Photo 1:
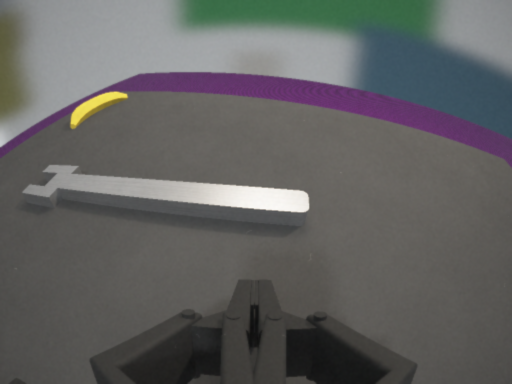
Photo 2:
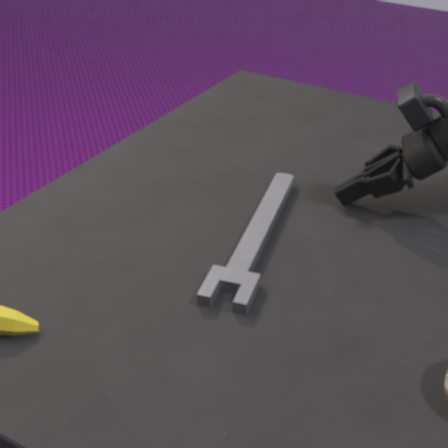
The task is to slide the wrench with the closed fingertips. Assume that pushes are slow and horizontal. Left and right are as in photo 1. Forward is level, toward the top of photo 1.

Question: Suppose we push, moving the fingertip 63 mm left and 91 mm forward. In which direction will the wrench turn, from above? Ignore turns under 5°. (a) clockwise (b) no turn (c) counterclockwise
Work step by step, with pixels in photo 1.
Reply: The push goes from (254, 298) to (175, 188).
In photo 1, it goes mostly up.
The center of mass is at (121, 192).
The push's line passes right of the center of mass.
Pushing up, right of the center of mass, turns it counterclockwise.
Answer: c
